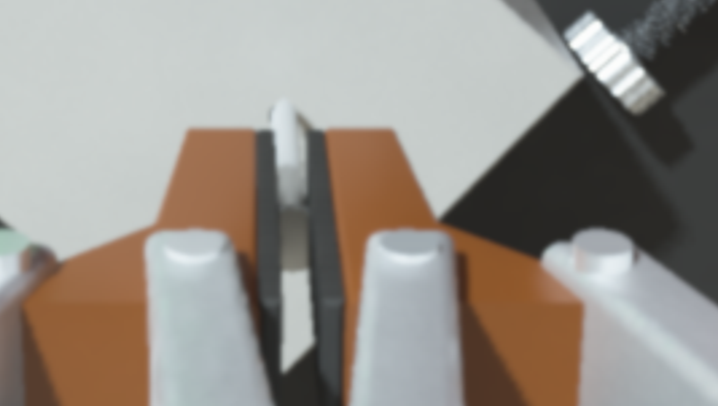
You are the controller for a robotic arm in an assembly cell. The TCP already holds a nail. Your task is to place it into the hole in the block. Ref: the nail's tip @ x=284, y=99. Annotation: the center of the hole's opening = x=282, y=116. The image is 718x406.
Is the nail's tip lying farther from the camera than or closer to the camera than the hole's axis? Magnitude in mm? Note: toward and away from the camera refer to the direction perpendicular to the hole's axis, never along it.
Closer, 2.9 mm
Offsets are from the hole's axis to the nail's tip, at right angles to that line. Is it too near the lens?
Yes
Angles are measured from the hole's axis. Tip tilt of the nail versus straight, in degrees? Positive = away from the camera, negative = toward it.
-2°
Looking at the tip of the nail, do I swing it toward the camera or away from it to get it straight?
Away
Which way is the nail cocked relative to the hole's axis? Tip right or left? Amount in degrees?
0°
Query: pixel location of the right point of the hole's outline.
x=296, y=115
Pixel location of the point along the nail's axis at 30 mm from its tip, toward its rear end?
x=290, y=213
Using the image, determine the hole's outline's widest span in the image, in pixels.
28 px
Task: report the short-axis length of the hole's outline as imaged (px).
26 px
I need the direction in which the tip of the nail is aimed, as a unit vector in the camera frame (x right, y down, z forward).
[0.00, -0.26, 0.97]
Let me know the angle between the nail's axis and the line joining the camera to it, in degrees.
21°
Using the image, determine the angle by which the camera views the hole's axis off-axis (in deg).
20°
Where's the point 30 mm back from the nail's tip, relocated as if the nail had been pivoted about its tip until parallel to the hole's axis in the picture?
x=289, y=202
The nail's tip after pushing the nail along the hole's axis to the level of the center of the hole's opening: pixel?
x=283, y=92
